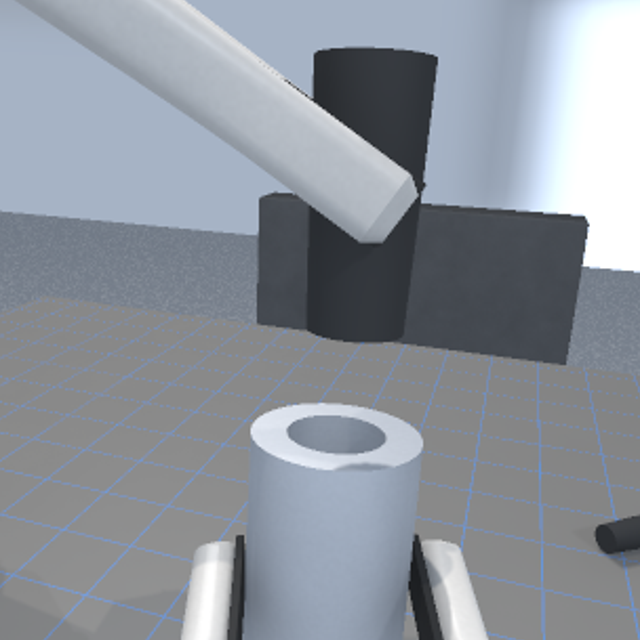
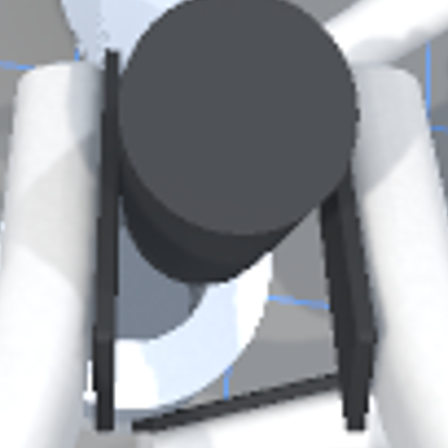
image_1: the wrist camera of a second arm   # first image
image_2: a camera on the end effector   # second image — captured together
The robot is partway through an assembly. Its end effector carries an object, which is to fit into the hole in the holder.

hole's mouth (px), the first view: (336, 433)
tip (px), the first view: (354, 330)
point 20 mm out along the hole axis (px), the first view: (346, 298)
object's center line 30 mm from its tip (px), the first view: (372, 90)
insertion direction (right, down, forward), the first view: [-0.05, 0.97, 0.24]
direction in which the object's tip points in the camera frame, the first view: [-0.05, 0.97, 0.24]
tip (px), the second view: (201, 201)
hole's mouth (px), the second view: (133, 255)
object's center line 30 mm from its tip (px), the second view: (233, 120)
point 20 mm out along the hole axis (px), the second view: (140, 219)
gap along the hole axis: 17 mm
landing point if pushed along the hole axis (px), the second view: (189, 232)
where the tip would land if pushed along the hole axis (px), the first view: (345, 448)
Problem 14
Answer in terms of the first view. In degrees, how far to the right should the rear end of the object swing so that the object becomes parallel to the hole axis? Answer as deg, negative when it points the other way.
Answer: 0.0
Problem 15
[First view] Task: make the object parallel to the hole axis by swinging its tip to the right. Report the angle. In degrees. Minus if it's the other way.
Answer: 0.0
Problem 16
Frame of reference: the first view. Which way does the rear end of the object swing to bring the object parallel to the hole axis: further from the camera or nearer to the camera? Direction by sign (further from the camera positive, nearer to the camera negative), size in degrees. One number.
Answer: 0.0
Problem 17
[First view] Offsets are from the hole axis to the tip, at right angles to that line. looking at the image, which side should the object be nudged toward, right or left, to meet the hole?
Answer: left
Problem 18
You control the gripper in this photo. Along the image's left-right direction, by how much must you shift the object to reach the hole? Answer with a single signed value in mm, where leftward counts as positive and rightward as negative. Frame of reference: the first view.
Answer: +1 mm
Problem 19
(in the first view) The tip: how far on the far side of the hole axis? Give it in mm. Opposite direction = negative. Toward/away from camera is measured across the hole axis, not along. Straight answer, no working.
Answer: -5
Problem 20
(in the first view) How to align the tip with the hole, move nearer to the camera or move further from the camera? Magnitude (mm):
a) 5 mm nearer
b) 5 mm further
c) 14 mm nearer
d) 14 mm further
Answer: b
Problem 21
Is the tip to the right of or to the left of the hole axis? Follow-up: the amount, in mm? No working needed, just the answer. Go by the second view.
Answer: right, 5 mm
